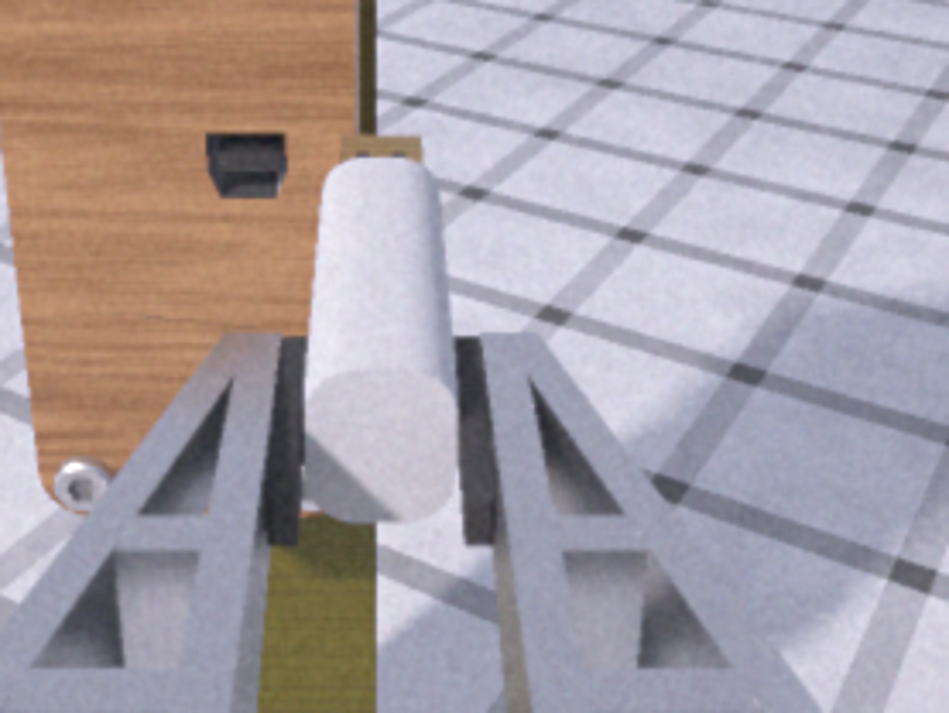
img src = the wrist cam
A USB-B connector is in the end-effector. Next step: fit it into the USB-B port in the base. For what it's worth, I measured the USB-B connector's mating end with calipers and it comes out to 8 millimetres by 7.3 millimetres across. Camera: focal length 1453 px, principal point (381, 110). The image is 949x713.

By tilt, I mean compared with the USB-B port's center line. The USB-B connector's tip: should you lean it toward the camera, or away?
toward
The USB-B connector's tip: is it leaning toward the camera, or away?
away
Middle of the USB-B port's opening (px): (247, 165)
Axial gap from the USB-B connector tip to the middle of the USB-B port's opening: 6.2 mm
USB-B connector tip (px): (381, 168)
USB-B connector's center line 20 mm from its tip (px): (381, 258)
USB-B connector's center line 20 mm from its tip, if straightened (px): (381, 267)
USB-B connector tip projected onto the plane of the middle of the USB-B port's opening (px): (381, 142)
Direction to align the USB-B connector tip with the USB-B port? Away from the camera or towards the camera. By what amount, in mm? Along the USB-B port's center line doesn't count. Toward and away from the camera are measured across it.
4.2 mm away
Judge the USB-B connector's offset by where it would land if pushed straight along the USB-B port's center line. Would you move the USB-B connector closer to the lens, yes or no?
No
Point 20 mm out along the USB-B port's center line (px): (228, 258)
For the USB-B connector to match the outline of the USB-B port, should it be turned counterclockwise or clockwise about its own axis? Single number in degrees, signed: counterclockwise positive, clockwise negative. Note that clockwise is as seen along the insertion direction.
0
